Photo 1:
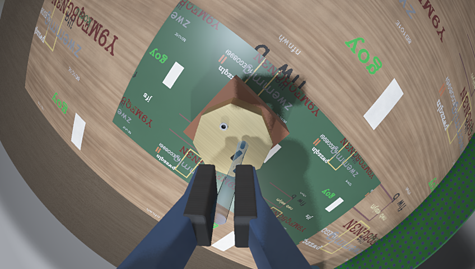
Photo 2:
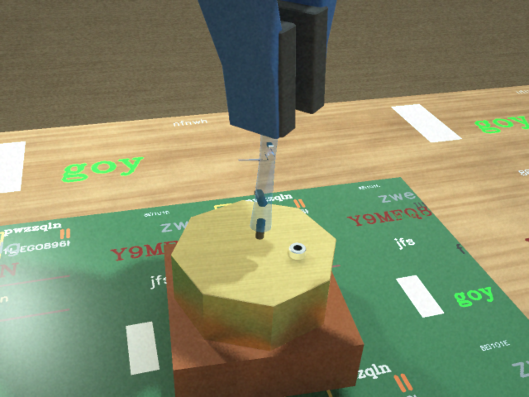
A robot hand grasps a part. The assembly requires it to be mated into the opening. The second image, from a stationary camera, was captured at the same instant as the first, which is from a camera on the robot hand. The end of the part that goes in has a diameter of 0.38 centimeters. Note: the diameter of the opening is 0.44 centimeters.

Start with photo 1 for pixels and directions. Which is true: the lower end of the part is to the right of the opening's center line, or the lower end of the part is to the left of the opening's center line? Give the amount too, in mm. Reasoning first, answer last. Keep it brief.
Leading end at (243, 142), opening at (223, 126)
Gap along the axis ≈ 14.5 mm
Pushed straight in, it lands at (244, 136)
Its miss has a component of 22.9 px right
Scale that way ≈ 1.06 px/mm
Offset = 22.9 / 1.06 = 21.6 mm
Answer: Right, 21.6 mm

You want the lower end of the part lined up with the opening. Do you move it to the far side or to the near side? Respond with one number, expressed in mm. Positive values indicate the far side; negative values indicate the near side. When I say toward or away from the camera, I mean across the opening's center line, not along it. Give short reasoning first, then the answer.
Photo 1: leading end at (243, 142), opening at (223, 126)
Photo 2: leading end at (259, 237), opening at (297, 247)
Let g be the gap along the axis, d the offset away from photo 1's camera, and s the offset to the right in photo 1
s ≈ 21.6 mm
In photo 1 it looks 5.4 mm out along the axis: 0.39 g + 0.91 d - 0.15 s = 5.4
In photo 2 it looks 2.9 mm out along the axis: 0.78 g + 0.43 d - 0.45 s = 2.9
Solving: g = 14.3 mm, d = 3.4 mm
Answer: -3.4

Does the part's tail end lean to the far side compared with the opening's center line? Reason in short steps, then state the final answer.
If it were straight, the part would be seen about 26° from end-on
It's seen about 27° from end-on
Its tail end leans 27 - 26 = 1° to the far side, so its leading end points to the near side
Answer: Yes

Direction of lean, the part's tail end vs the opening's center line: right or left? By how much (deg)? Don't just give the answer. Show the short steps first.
Leading end at (243, 142)
50 mm back along its center line: (232, 175)
If it were straight, that would be at (239, 176)
The difference has a component of 6.6 px left
At about 1.55 px/mm, that's 6.6 / 1.55 = 4.3 mm
Its tail end leans asin(4.3 / 50) = 5° that way, so its leading end points right
Answer: Left, 5 degrees
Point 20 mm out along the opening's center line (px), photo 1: (219, 135)
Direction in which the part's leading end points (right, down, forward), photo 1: [0.16, -0.38, 0.91]
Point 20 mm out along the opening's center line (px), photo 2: (300, 213)
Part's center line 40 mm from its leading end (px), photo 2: (267, 155)
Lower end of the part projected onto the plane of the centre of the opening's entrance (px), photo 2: (258, 262)

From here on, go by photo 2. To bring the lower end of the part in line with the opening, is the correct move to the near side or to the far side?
Far side
